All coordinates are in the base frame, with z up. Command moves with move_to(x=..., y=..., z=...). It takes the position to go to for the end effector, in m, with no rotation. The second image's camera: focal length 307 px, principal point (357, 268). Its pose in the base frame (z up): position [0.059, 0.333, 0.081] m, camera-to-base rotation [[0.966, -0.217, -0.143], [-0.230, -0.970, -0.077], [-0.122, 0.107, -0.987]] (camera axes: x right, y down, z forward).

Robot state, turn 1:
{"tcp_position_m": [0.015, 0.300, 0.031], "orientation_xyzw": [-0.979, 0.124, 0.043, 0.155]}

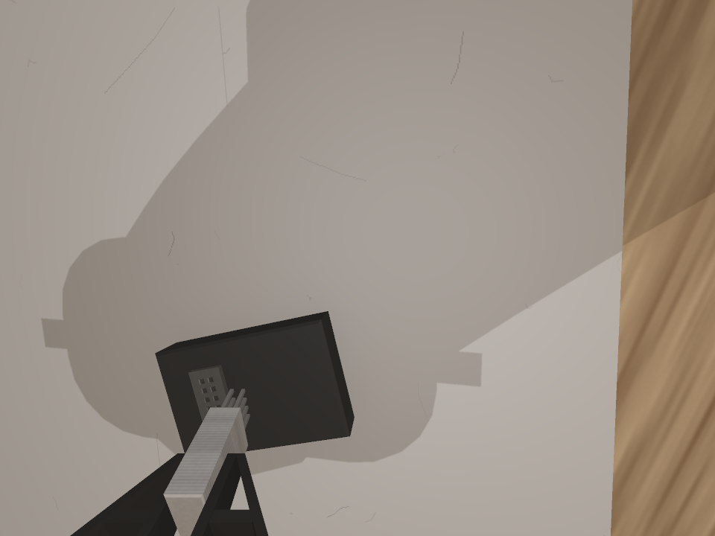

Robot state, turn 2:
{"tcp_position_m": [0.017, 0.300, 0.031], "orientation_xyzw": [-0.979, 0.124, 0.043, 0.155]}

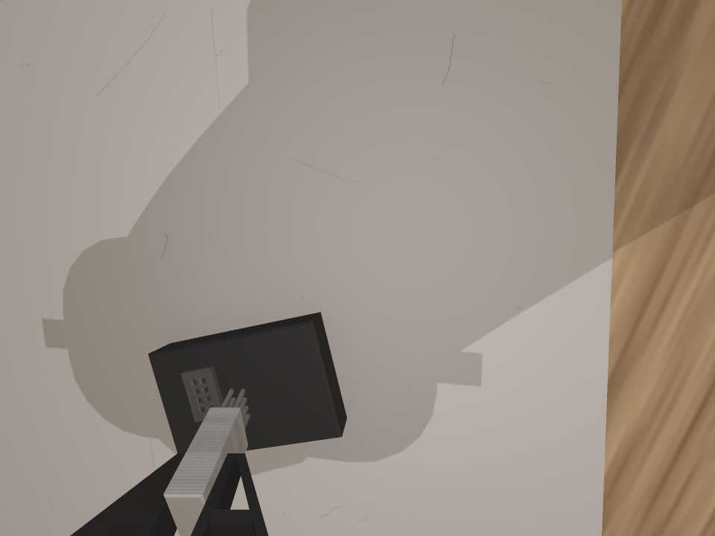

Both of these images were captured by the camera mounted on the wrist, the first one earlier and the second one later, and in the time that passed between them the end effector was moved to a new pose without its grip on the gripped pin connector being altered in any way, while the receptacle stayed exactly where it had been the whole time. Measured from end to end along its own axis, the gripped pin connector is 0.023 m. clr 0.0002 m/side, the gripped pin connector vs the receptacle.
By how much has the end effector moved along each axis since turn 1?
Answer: [0.002, 0.000, 0.000]
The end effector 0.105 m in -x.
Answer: move_to(x=-0.088, y=0.300, z=0.031)
